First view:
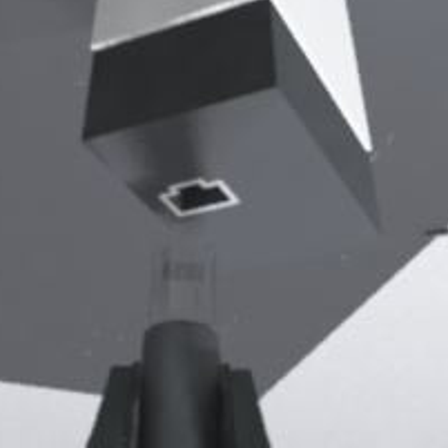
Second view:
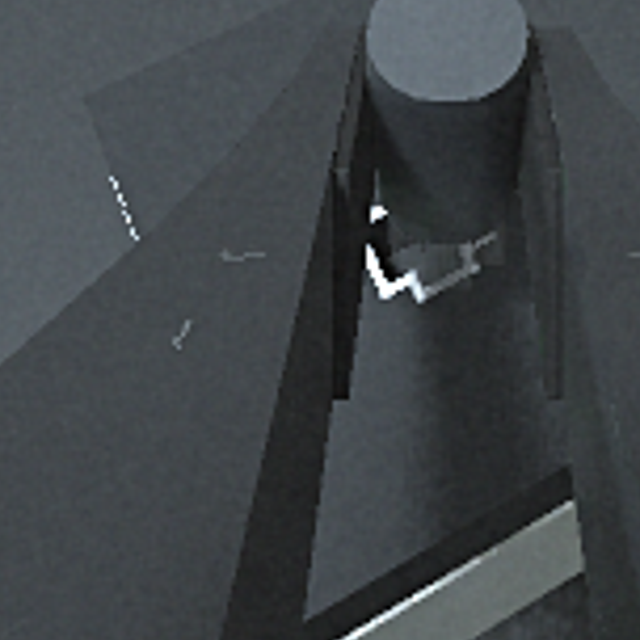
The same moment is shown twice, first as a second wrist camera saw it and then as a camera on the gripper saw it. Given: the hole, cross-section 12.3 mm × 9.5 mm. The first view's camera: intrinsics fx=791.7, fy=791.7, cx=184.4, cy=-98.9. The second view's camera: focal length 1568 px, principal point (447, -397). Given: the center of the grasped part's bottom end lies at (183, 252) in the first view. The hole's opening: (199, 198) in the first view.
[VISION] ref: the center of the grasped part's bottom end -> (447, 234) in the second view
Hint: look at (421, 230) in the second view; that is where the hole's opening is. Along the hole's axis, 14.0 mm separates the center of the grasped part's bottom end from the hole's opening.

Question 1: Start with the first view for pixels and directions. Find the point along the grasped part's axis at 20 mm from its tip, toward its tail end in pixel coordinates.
(181, 365)

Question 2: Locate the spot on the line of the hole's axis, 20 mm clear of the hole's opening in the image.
(198, 296)

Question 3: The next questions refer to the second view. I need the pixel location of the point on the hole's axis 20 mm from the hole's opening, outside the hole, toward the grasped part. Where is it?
(419, 165)

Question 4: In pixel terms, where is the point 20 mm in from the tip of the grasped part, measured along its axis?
(447, 163)

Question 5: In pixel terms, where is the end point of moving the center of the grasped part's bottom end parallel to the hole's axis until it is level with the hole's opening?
(447, 277)

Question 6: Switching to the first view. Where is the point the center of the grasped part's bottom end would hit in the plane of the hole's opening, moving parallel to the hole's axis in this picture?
(185, 185)

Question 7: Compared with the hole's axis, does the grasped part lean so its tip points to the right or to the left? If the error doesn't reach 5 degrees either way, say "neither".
neither

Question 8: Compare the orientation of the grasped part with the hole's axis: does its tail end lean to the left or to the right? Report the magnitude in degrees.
0 degrees

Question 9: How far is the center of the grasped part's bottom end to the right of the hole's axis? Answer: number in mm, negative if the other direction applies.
-2.9

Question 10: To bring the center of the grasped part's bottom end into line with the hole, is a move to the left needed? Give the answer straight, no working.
no

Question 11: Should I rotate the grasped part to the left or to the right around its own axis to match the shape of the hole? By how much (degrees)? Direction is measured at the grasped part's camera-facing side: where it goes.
28 degrees left

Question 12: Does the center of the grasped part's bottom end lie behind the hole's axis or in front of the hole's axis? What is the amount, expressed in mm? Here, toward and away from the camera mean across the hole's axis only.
5.2 mm in front

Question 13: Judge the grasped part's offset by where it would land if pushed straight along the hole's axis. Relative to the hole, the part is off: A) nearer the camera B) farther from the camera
A

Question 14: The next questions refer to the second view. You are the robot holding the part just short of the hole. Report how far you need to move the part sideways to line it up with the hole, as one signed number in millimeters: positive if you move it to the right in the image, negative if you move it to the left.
-2.8 mm
